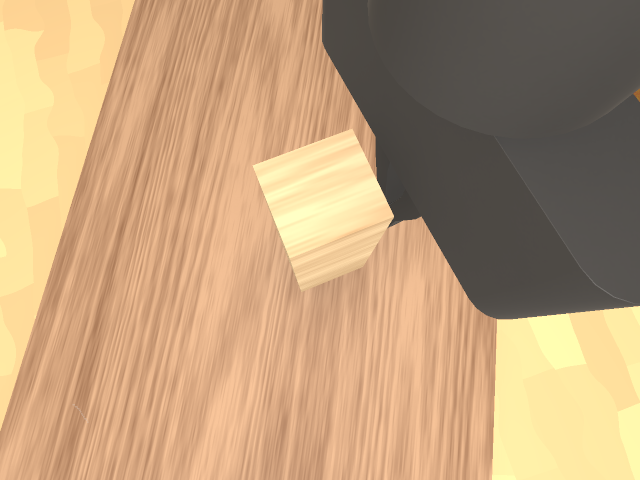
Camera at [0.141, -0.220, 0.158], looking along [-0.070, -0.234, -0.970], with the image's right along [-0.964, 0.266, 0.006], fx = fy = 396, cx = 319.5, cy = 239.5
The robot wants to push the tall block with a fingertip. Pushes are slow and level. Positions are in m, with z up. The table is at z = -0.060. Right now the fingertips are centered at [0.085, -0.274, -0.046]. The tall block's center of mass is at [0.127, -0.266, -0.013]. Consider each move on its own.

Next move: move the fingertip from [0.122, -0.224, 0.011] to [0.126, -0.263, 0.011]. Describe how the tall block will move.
It starts to tip over.

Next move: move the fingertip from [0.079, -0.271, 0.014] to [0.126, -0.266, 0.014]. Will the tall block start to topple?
Yes
